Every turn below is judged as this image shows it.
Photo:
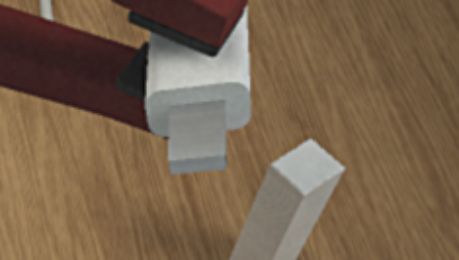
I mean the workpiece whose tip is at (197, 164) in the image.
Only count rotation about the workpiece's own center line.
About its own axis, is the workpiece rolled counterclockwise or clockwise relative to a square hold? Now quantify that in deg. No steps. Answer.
counterclockwise, 17°
